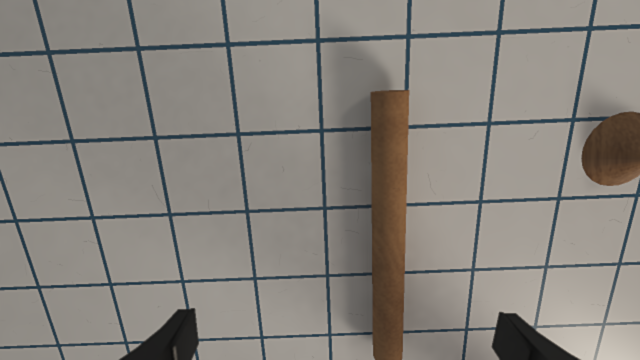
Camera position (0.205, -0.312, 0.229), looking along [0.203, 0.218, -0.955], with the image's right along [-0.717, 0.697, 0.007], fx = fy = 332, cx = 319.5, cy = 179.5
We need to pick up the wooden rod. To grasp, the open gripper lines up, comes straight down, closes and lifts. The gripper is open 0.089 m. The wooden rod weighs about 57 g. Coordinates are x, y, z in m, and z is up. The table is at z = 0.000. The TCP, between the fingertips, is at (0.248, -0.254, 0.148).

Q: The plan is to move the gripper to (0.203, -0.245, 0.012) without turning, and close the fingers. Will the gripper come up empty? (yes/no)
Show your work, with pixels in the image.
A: Open fingertips: (322, 148) and (455, 151)
Their height above the table: 0.012 m
Way in: clear.
The fingers overlap it by 0.012 m from their tips.
Width at the pads: 0.024 m
Once gripped, the pads press on it about 5° from head-on.
Weight: about 57 g
Center of mass: (388, 239), 0.067 m horizontally from the middle of where it's gripped
The pads can hold that.
Answer: no

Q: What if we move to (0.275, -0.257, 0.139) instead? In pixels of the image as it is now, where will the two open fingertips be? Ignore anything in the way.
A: (151, 346) and (413, 349)

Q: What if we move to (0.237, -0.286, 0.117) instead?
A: (179, 194) and (426, 198)

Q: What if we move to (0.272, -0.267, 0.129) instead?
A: (145, 306) and (393, 309)

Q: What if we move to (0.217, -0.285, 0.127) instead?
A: (208, 164) and (486, 169)

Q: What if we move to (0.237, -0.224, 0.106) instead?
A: (302, 281) and (507, 283)

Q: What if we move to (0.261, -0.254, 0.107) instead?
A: (211, 274) and (421, 277)

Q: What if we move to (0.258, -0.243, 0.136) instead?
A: (214, 336) and (471, 339)
